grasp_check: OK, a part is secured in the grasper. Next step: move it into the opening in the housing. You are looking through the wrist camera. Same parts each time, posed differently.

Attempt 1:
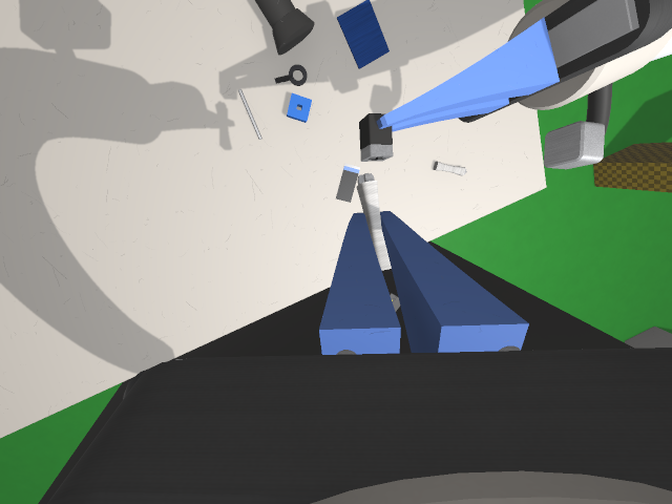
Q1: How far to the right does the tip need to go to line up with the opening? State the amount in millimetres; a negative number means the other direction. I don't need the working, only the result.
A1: 7.4
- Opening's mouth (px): (376, 158)

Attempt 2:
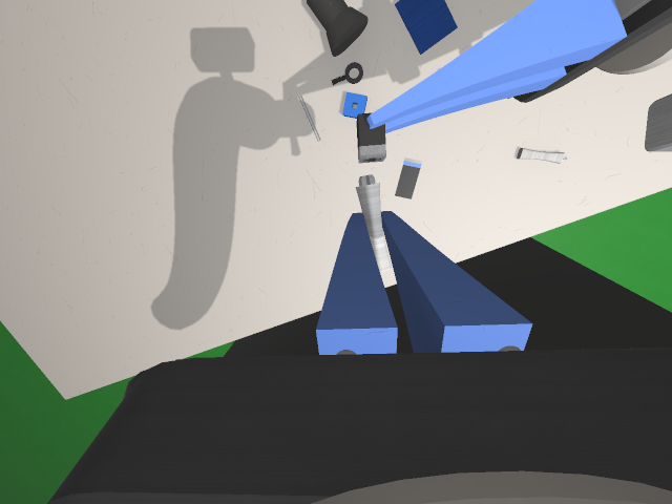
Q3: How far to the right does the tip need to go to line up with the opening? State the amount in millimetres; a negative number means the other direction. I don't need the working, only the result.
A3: 3.7
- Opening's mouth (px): (371, 160)

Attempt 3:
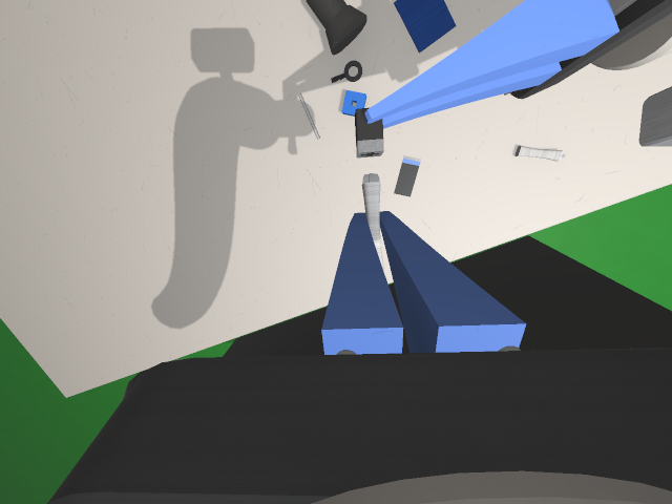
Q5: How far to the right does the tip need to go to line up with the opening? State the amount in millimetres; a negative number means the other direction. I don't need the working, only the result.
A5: 0.0
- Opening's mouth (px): (369, 154)

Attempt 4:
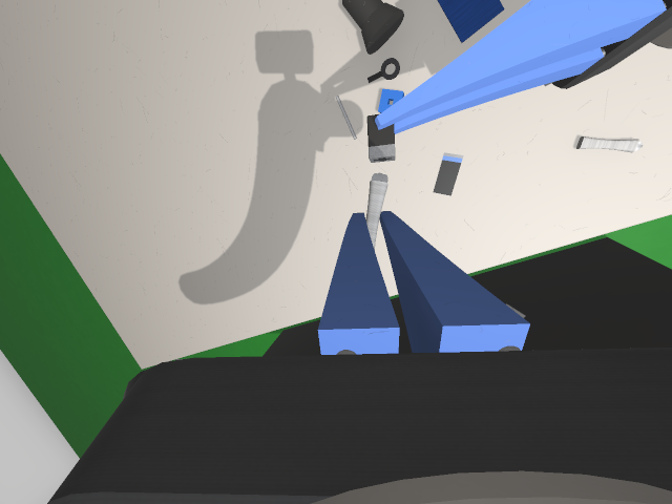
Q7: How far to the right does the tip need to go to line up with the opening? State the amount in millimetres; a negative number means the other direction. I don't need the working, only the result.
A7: 1.4
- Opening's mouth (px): (382, 159)

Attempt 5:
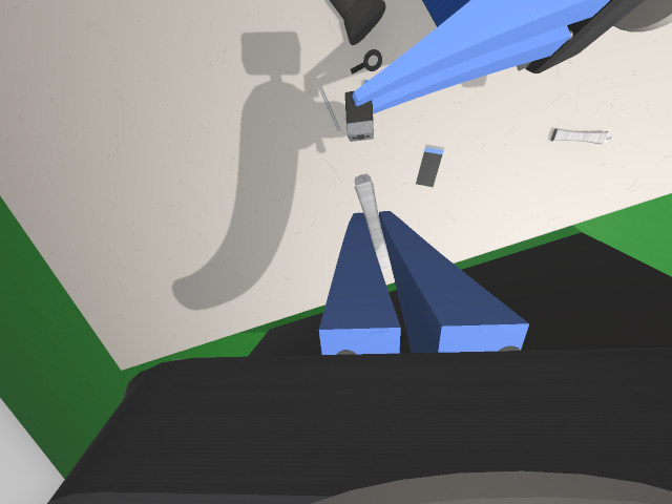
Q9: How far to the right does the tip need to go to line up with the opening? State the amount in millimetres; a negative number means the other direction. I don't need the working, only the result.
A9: 0.8
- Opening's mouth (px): (360, 137)

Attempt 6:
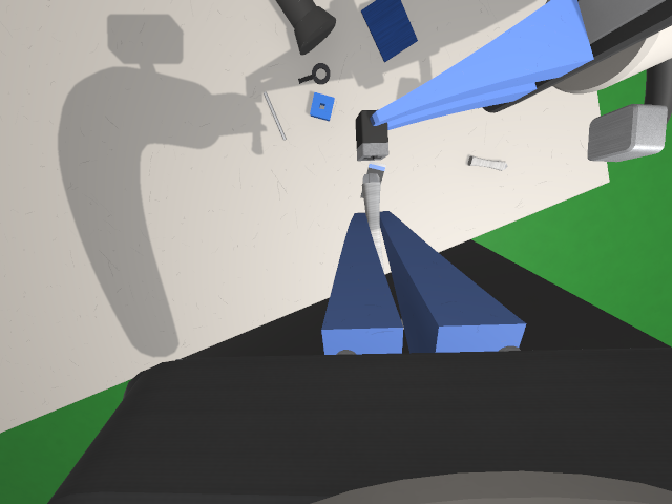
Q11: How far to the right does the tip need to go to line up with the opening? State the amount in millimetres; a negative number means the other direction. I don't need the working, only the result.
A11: 1.5
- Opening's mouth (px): (372, 157)

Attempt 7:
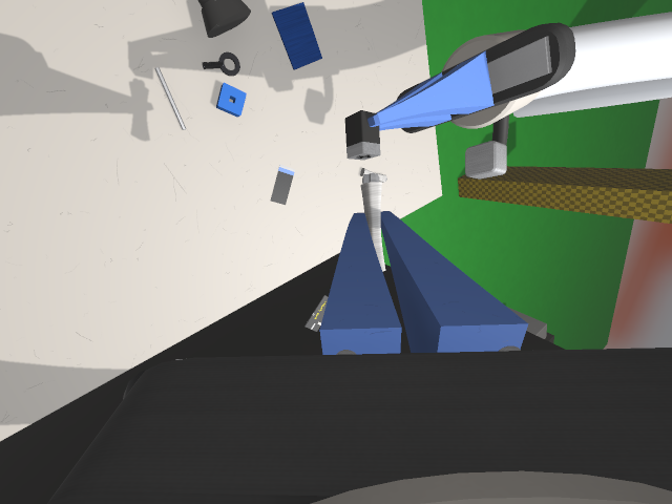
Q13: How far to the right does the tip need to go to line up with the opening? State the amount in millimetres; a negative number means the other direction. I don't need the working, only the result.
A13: -3.7
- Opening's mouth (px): (363, 156)

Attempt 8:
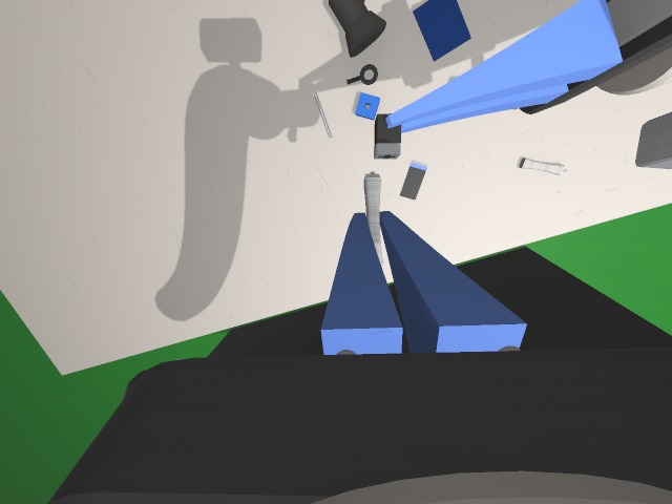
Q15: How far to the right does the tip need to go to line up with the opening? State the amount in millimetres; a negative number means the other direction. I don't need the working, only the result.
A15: 8.7
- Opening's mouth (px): (386, 156)
